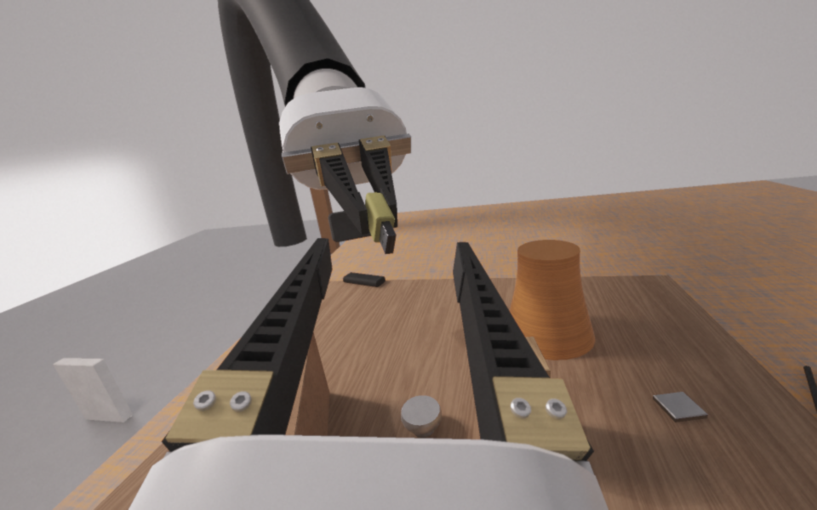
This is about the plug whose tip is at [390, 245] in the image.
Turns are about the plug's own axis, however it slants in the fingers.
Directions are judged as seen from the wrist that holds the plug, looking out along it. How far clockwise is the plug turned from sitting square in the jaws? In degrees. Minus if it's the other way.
-10

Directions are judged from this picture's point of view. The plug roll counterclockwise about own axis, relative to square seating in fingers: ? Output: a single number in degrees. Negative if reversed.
-10

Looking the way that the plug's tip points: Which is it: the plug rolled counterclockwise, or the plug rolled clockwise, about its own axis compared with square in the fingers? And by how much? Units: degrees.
10 deg counterclockwise
